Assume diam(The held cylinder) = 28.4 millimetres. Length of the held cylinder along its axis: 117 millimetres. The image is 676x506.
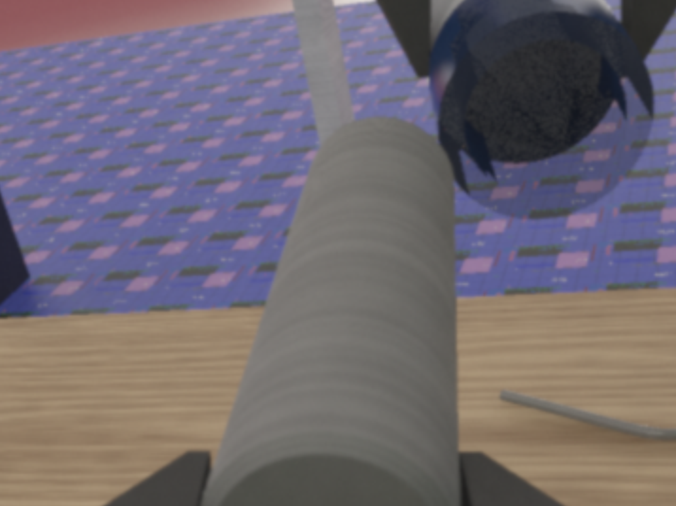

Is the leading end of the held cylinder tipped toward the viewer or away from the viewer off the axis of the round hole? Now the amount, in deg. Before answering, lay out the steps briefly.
Leading end at [380, 186]
50 mm back along its center line: [364, 293]
If it were straight, that would be at [390, 319]
The difference has a component of 30.1 px toward the viewer
At about 5.56 px/mm, that's 30.1 / 5.56 = 5.4 mm
Its rear end leans asin(5.4 / 50) = 6° that way, so its leading end points away from the viewer
Answer: 6° away

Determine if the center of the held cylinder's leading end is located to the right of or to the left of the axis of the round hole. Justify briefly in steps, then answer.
Leading end at [380, 186], round hole at [545, 121]
Gap along the axis ≈ 10.3 mm
Pushed straight in, it lands at [379, 165]
Its miss has a component of 171.7 px to the left
Scale that way ≈ 5.12 px/mm
Offset = 171.7 / 5.12 = 33.5 mm
Answer: Left

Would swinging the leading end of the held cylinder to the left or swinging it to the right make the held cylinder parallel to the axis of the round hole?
Left
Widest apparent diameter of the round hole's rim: 168 px
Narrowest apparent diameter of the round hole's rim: 149 px
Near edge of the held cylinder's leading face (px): [364, 124]
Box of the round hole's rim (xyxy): [464, 40, 627, 195]
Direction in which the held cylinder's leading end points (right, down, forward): [0.09, -0.52, 0.85]
